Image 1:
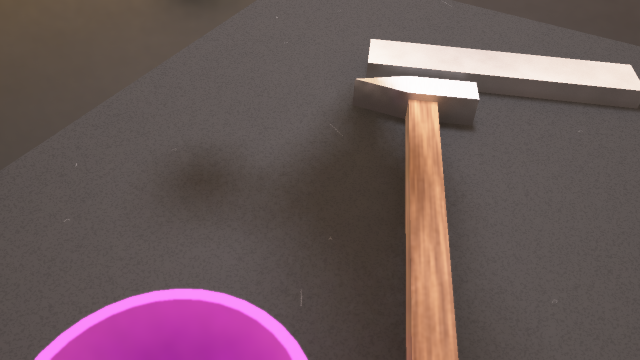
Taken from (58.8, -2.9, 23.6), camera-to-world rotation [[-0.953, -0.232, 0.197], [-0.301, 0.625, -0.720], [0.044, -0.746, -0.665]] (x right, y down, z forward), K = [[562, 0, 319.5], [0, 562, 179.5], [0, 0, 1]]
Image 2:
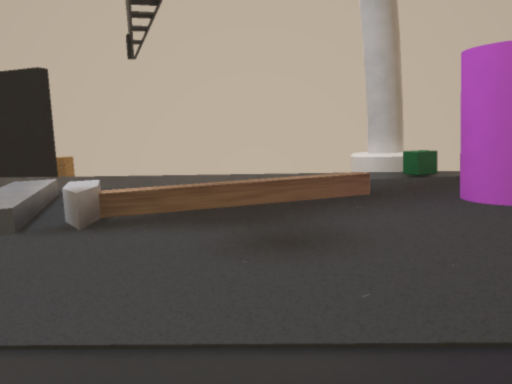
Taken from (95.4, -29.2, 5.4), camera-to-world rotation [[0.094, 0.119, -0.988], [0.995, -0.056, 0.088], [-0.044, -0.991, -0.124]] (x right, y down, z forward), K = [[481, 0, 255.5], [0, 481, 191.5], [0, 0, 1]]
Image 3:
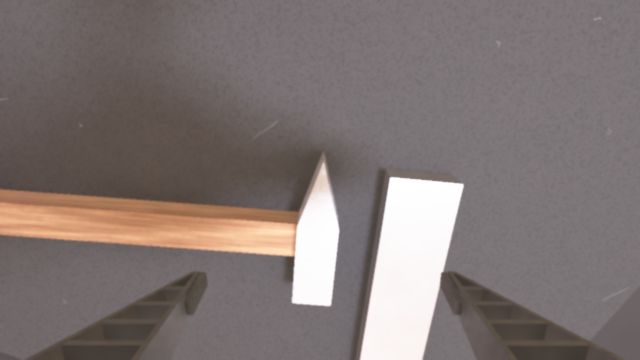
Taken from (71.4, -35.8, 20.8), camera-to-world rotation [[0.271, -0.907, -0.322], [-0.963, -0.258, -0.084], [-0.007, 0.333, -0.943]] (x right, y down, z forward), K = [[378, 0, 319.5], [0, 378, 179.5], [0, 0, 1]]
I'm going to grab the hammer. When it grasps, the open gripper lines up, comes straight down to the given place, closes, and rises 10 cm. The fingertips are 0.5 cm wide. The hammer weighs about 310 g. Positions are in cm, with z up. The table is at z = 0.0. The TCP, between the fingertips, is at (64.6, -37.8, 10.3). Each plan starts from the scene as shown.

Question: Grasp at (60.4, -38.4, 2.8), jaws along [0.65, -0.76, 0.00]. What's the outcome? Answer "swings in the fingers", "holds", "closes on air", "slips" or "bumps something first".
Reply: closes on air

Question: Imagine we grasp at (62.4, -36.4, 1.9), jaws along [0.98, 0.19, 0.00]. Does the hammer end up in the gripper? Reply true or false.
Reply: false

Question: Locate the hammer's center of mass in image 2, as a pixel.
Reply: (106, 199)

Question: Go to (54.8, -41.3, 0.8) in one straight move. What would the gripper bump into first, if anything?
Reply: The solid steel bar

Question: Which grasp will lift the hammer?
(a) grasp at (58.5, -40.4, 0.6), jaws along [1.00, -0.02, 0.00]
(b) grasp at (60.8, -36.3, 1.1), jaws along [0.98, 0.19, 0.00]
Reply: (b)

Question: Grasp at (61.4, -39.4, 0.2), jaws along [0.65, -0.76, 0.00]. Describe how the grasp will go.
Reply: A finger hits the solid steel bar on the way in.

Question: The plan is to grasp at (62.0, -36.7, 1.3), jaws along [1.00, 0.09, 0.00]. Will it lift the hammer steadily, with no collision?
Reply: Yes

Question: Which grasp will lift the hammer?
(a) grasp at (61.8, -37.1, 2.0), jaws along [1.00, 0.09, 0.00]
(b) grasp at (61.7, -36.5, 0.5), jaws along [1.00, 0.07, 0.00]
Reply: (b)

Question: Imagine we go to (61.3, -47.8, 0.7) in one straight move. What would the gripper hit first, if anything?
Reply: The solid steel bar

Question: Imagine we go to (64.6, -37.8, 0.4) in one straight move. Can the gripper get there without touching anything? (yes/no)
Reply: no

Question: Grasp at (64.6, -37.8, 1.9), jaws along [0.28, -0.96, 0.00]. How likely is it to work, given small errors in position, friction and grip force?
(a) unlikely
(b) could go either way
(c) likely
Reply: b
